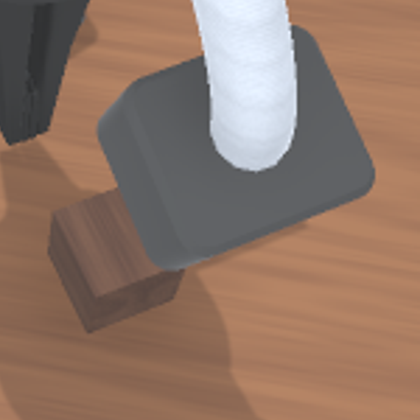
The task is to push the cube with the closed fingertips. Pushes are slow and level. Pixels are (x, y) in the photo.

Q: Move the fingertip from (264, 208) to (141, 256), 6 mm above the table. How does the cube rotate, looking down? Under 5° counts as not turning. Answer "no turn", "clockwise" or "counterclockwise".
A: no turn
